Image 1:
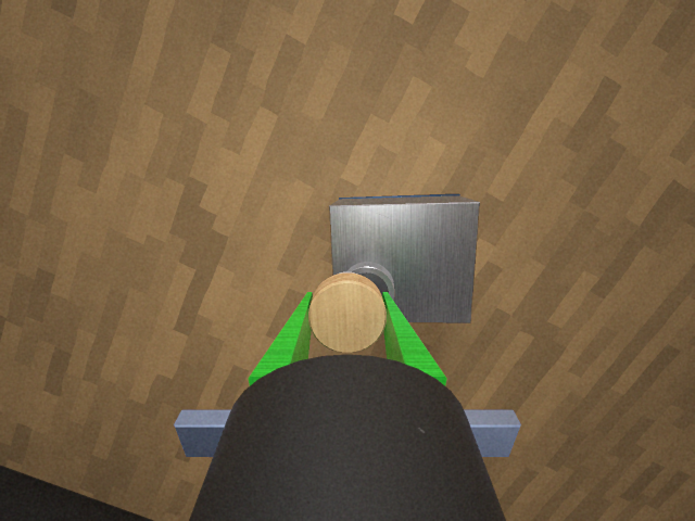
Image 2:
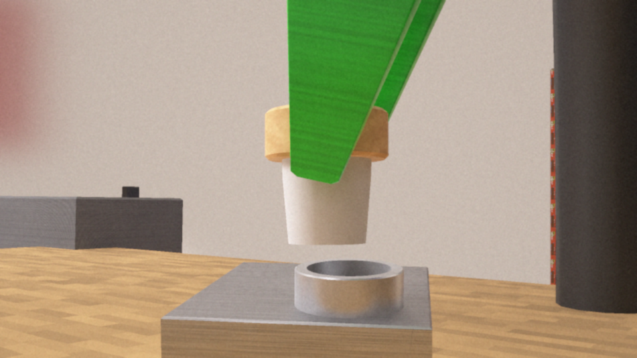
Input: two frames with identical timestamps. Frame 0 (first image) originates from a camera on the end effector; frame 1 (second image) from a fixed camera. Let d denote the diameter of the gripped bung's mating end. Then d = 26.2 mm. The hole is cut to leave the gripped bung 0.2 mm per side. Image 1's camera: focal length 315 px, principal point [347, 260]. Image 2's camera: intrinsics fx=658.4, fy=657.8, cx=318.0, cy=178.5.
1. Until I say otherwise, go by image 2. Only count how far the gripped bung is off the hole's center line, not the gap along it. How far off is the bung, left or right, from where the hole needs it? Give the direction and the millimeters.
6.6 mm left

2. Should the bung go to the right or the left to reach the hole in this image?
The right

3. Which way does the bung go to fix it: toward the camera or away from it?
Away from the camera, 10.1 mm.

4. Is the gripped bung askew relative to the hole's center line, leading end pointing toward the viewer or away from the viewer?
Toward

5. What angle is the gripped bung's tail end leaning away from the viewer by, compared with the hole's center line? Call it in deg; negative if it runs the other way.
6
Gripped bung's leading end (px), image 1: [347, 290]
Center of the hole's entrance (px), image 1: [366, 293]
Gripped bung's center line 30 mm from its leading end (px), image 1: [347, 310]
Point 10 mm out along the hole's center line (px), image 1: [366, 299]
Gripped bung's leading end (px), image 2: [327, 243]
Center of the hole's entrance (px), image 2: [349, 267]
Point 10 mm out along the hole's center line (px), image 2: [349, 235]
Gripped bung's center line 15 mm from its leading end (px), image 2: [327, 192]
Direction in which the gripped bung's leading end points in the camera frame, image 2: [0.01, 1.00, -0.05]
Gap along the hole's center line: 9.2 mm
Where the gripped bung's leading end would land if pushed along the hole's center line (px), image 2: [327, 274]
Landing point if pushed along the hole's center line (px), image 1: [349, 285]
